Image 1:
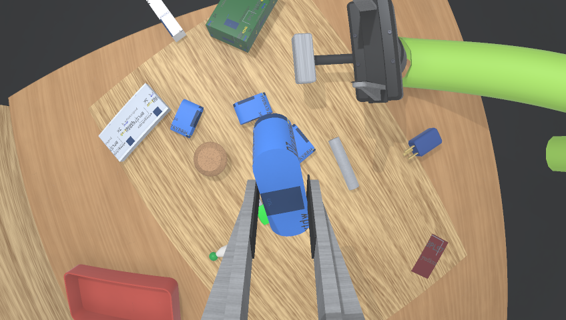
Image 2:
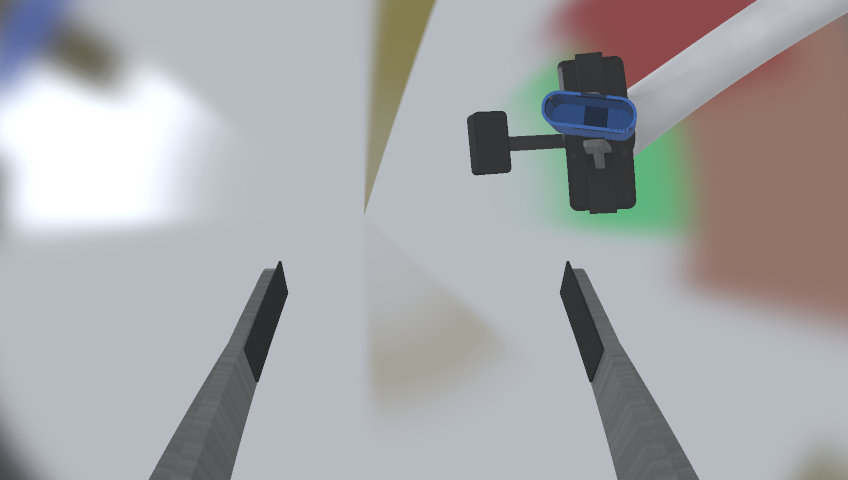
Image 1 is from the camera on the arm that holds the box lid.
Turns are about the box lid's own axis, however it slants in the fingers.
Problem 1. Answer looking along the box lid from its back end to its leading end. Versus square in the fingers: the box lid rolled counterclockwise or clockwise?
Counterclockwise
